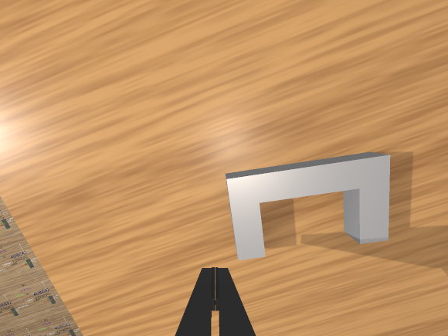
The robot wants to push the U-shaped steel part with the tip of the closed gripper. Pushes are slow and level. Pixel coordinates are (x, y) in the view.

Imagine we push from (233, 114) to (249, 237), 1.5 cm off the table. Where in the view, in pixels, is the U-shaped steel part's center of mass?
(303, 196)

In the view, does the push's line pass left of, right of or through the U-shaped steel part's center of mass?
Left of it

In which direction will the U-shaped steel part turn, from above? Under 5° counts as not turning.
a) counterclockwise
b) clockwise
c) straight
a
